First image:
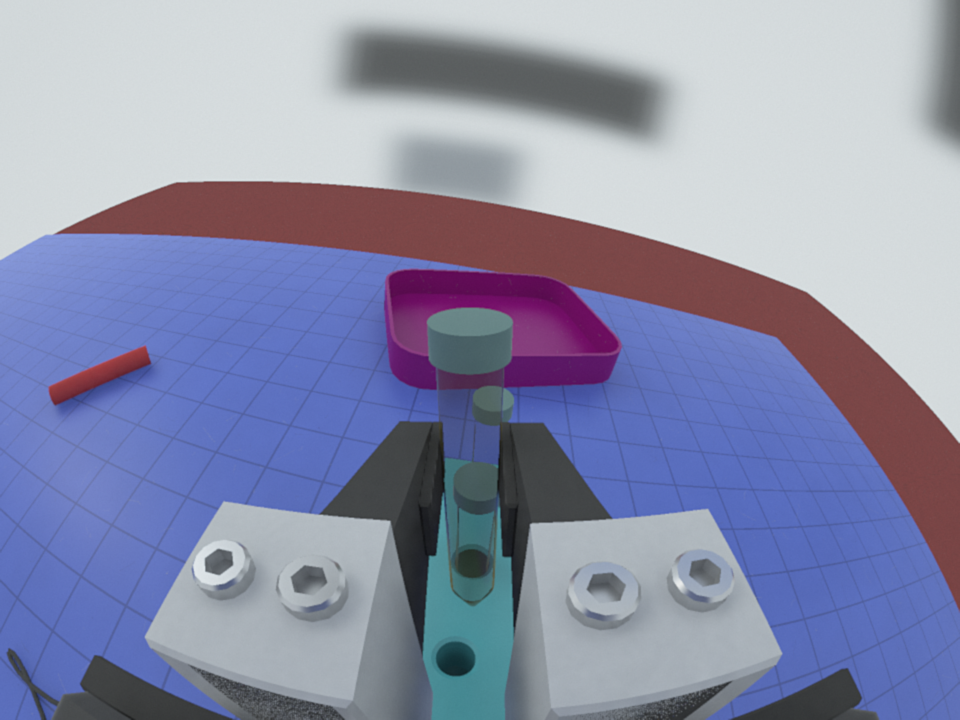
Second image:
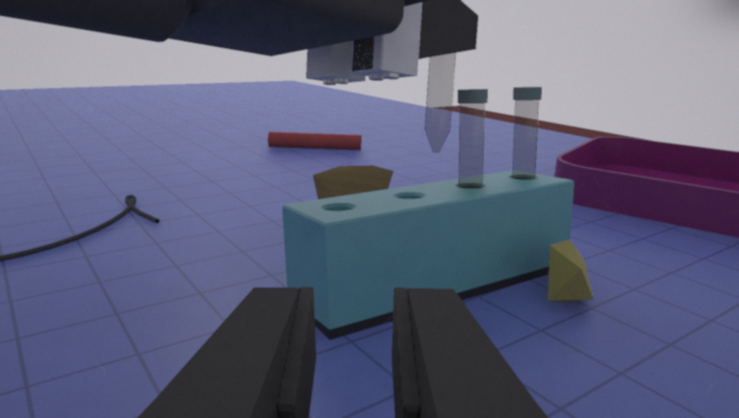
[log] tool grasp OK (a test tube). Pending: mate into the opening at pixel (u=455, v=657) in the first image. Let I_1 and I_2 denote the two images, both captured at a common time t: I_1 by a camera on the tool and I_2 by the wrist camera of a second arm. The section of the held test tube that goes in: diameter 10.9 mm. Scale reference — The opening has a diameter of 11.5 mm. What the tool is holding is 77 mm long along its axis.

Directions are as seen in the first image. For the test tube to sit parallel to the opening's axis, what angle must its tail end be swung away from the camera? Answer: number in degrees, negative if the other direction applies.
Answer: -8
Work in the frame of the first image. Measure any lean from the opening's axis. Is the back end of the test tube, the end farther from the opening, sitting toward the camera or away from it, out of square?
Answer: Away from it
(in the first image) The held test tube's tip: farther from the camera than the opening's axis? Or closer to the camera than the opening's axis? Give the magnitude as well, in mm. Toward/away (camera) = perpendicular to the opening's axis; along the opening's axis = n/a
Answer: 11.7 mm farther
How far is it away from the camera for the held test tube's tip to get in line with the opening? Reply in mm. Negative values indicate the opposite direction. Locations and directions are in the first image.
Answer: -11.7
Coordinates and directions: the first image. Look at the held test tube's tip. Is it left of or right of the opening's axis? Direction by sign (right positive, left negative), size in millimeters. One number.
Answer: 3.4
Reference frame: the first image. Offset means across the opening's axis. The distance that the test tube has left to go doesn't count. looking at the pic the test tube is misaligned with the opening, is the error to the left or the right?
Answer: to the right
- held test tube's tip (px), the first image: [472, 602]
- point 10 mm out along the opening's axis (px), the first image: [456, 648]
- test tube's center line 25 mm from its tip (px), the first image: [471, 546]
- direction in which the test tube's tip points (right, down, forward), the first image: [-0.01, 0.90, 0.43]
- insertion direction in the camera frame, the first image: [-0.06, 0.83, 0.55]
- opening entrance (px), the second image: [409, 195]
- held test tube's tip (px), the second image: [435, 152]
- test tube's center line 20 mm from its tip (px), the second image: [439, 105]
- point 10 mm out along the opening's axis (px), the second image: [409, 172]
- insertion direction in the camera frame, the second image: [0.02, 0.97, 0.23]
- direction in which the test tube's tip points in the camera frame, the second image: [-0.06, 0.99, 0.11]
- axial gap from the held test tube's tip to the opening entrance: 17.3 mm
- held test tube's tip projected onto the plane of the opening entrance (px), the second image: [435, 192]
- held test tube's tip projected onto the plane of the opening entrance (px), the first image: [470, 623]
